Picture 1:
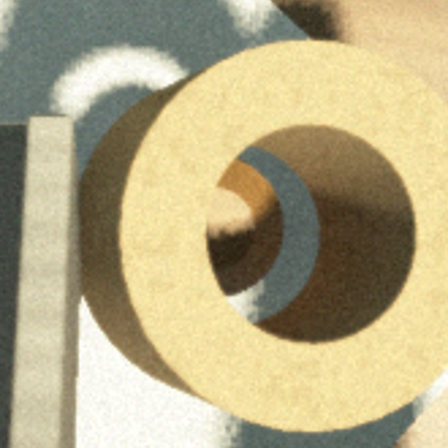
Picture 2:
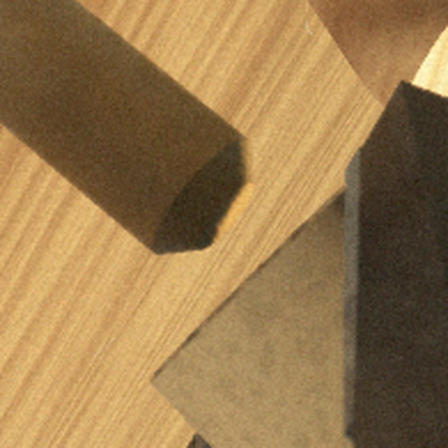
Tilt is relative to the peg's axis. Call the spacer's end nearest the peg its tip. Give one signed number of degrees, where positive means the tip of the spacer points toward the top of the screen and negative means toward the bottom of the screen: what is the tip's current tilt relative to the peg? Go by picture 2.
5.9

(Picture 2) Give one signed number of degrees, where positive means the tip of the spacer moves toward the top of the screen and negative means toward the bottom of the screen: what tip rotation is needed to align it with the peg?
-5.9

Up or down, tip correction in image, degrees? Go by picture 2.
Down 5.9°

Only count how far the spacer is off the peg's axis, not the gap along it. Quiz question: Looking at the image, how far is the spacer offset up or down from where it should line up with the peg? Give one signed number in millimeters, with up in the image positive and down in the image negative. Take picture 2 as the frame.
-0.8 mm

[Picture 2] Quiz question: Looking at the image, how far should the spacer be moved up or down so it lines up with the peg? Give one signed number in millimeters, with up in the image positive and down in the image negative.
+0.8 mm

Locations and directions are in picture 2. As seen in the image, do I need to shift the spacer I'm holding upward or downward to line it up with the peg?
upward

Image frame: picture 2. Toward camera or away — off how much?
0.6 mm away from the camera.

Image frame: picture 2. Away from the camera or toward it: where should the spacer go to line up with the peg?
Toward it

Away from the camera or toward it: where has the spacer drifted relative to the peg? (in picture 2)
Away from it

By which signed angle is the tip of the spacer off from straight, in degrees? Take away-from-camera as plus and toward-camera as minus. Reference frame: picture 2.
-10.4°

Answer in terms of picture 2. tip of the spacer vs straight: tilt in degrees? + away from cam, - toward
-10.4°

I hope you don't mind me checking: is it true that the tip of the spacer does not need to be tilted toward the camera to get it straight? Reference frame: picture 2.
Yes
